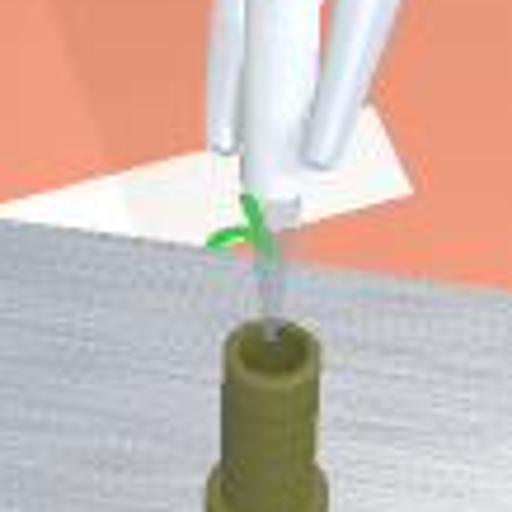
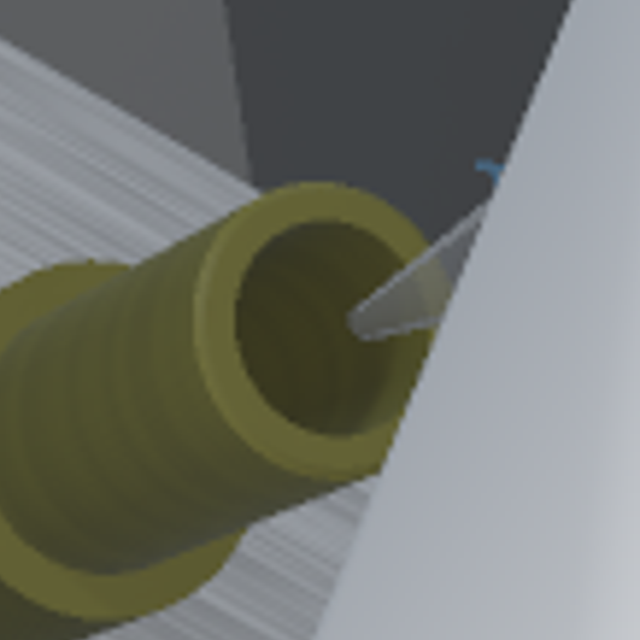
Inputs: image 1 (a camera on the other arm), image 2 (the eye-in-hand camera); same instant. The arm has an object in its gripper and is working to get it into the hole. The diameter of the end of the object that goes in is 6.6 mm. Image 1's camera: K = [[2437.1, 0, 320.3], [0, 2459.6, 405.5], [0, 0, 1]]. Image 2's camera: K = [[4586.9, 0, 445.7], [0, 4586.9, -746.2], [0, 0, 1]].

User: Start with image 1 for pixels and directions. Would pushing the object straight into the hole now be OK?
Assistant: Yes. It's lined up and straight, so guide it straight in.
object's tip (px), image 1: [269, 337]
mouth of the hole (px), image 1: [272, 350]
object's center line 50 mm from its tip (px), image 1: [282, 6]
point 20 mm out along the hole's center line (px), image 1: [276, 229]
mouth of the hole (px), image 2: [333, 327]
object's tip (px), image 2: [363, 323]
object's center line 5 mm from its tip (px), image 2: [415, 298]
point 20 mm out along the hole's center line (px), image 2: [551, 223]
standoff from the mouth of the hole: 2 mm
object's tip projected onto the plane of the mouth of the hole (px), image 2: [341, 333]
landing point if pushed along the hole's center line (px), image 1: [268, 350]
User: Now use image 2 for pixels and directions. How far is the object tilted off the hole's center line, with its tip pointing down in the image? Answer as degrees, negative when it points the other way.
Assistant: 0
